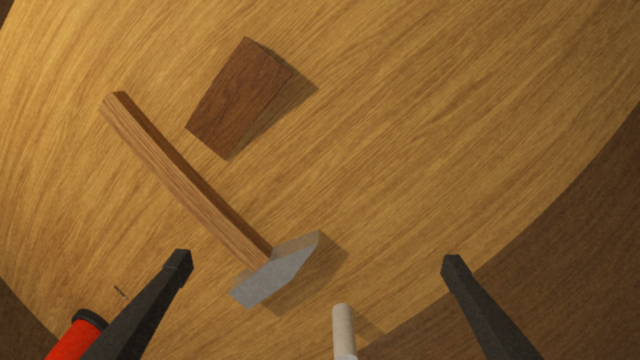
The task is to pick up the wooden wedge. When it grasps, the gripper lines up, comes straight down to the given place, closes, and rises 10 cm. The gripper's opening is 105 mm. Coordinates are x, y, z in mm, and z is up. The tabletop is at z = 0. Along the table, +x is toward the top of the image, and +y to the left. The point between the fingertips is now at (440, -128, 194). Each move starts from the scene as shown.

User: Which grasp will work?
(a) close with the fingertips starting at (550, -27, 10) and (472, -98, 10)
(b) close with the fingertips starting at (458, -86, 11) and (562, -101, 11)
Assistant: (a)

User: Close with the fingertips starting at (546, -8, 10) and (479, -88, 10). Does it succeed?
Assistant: Yes

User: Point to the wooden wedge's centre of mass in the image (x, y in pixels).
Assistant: (243, 89)

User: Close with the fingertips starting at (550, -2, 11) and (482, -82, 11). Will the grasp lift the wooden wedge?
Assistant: Yes

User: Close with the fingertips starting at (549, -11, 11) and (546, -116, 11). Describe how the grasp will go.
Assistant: It slips out as the fingers close.

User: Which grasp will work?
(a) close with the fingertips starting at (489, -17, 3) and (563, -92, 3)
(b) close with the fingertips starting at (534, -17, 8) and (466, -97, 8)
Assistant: (b)

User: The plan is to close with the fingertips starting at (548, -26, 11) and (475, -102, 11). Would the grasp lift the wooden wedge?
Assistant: Yes

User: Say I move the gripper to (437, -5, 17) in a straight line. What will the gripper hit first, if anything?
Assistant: The hammer
